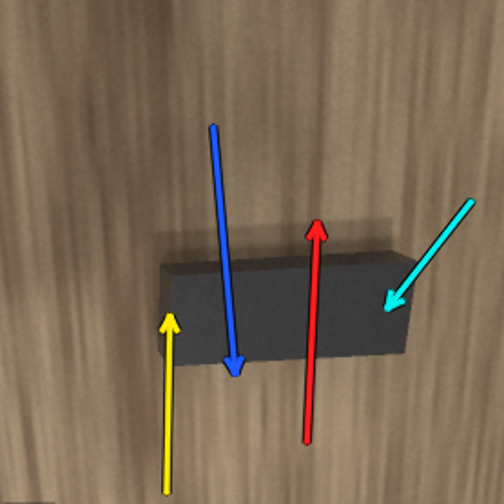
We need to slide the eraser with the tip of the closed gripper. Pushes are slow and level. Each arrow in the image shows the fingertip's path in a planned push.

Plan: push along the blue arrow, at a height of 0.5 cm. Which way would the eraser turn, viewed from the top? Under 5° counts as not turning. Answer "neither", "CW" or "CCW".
CCW
